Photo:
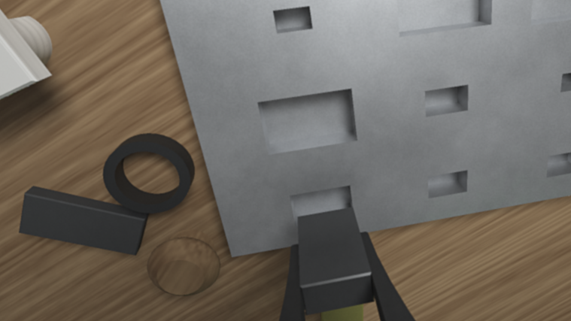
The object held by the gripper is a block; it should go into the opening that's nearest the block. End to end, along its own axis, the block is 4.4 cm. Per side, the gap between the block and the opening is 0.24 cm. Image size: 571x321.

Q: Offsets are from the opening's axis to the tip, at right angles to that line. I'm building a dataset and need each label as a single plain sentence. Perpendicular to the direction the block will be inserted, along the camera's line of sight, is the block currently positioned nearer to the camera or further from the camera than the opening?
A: It is positioned nearer to the camera.
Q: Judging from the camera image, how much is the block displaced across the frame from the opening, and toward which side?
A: 1.0 mm toward the right
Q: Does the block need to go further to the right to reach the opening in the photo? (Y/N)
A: N
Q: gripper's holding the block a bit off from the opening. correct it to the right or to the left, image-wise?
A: to the left
